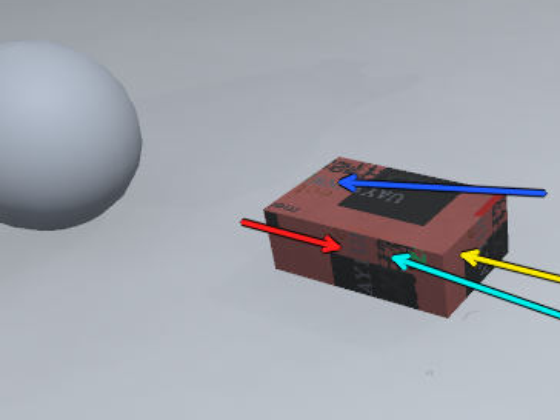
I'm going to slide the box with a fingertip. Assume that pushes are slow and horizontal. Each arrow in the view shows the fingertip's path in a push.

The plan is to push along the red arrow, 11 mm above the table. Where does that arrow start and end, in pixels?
From (243, 222) to (337, 247)

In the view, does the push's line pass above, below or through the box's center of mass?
Below it

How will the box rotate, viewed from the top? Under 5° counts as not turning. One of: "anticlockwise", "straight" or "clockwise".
anticlockwise
